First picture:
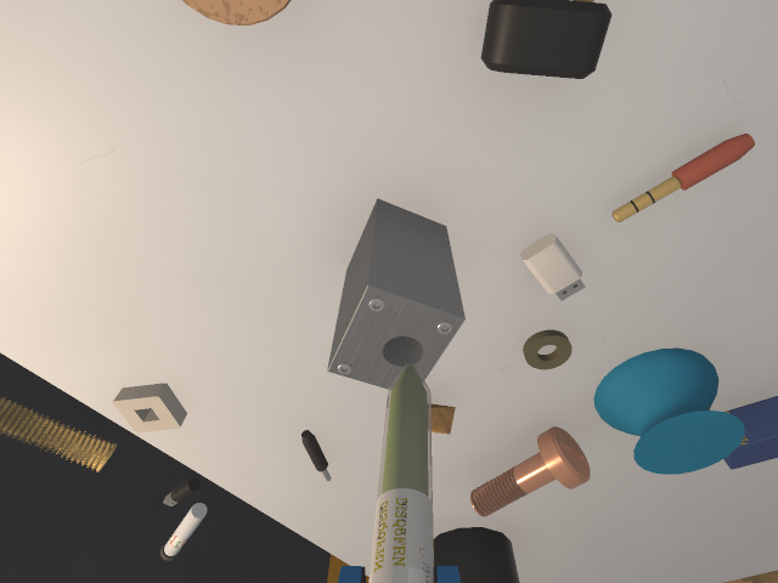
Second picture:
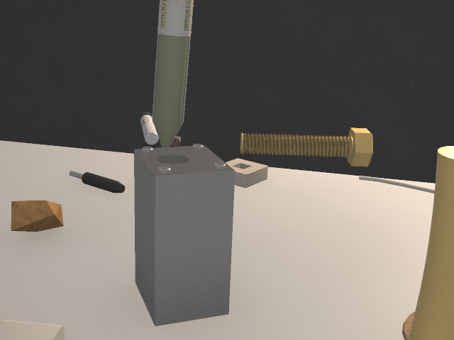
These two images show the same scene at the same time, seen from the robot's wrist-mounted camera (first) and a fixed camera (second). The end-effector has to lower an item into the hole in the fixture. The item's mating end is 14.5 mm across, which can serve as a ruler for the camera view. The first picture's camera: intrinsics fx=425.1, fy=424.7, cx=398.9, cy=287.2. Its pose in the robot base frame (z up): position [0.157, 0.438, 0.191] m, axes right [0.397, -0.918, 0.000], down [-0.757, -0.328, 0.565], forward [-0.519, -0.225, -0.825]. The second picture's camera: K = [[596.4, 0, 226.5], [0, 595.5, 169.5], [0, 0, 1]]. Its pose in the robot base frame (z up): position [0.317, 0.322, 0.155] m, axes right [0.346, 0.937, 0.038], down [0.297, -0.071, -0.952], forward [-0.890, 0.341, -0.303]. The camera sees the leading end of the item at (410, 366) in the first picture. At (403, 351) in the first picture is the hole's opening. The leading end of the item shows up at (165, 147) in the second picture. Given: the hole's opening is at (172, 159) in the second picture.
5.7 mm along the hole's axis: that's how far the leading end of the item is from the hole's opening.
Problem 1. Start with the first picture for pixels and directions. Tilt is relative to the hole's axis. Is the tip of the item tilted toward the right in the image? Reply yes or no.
yes
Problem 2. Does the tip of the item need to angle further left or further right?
Further left
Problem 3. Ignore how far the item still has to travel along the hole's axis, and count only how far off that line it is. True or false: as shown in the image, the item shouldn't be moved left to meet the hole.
False
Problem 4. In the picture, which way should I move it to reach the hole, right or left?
left
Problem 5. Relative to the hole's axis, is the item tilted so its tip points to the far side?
Yes
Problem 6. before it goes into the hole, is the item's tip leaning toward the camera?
no
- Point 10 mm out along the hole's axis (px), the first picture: (403, 371)
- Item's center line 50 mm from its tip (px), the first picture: (405, 497)
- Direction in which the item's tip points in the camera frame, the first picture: [0.05, -0.53, 0.85]
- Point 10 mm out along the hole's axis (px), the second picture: (173, 138)
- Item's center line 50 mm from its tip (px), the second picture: (173, 39)
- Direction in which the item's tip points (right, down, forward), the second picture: [-0.10, 0.95, 0.30]
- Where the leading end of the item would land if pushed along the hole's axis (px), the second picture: (165, 159)
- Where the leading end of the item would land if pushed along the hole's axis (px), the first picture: (409, 356)
